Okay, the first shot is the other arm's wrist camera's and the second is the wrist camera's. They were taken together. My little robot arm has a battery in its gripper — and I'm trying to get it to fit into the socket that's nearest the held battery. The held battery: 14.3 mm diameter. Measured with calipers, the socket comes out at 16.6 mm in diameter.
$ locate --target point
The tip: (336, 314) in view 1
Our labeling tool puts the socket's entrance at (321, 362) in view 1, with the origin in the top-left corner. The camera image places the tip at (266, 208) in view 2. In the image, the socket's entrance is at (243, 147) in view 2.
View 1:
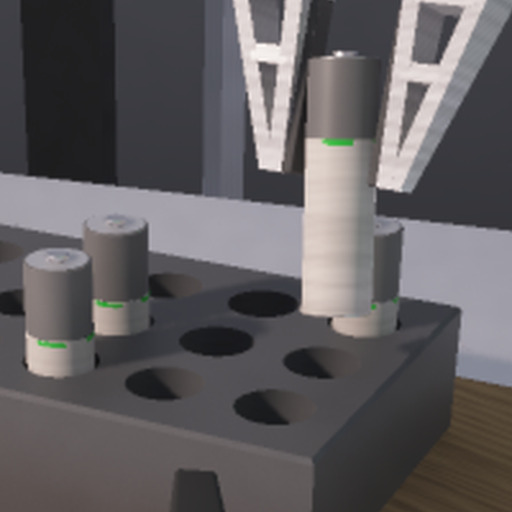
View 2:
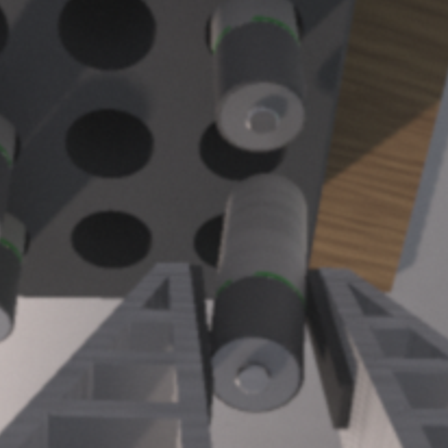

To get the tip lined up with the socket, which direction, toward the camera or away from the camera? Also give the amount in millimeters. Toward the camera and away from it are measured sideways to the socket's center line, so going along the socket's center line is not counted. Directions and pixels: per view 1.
away, 4.6 mm

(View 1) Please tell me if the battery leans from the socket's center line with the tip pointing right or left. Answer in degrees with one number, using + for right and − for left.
1

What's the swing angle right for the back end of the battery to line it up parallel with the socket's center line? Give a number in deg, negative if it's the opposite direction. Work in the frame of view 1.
1

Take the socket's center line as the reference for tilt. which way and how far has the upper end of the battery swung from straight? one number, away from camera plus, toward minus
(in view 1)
+16°

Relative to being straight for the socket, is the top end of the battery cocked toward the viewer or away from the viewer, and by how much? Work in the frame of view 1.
Away from the viewer, 16°

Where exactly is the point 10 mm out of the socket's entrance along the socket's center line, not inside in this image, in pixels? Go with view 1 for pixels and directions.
(324, 318)

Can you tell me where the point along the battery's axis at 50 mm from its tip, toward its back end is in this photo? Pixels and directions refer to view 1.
(344, 58)

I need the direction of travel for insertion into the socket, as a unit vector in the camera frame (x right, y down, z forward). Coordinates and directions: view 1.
[0.00, 0.86, 0.52]

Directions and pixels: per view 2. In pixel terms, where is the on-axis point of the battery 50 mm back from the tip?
(253, 375)

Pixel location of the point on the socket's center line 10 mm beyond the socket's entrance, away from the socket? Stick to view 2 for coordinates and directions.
(245, 183)

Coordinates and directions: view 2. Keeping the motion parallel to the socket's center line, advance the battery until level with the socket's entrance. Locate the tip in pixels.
(262, 162)

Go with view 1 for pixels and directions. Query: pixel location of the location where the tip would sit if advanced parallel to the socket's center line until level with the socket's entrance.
(332, 371)
